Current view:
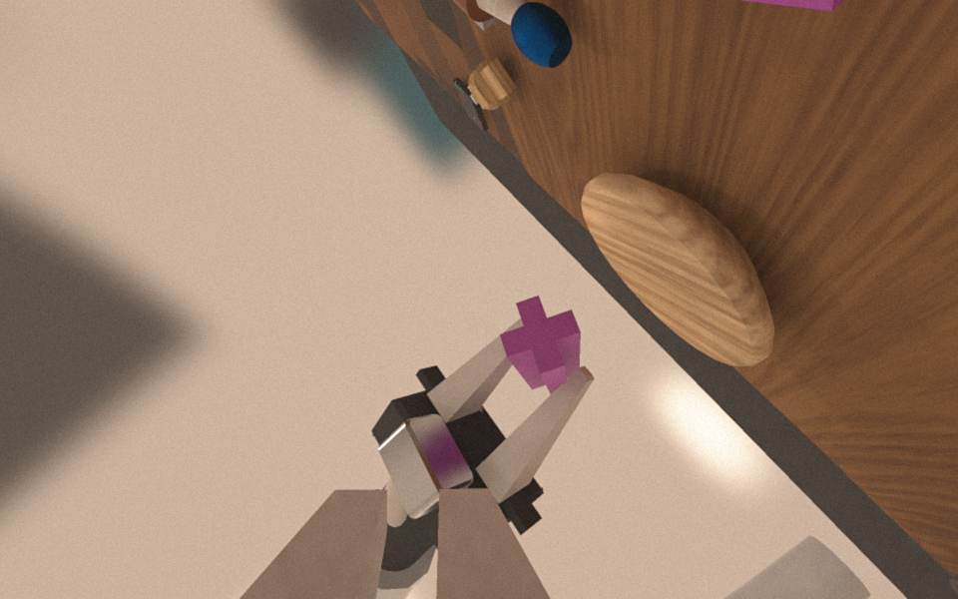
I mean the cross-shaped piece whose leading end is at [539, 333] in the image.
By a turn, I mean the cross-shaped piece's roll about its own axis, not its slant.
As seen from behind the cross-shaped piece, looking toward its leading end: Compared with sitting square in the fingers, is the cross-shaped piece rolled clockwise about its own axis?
No

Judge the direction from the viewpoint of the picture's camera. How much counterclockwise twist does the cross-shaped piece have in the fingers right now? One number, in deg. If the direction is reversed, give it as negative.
-20.0

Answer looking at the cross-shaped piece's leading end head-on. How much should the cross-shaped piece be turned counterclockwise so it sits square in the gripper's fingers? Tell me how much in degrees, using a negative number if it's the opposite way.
20.0
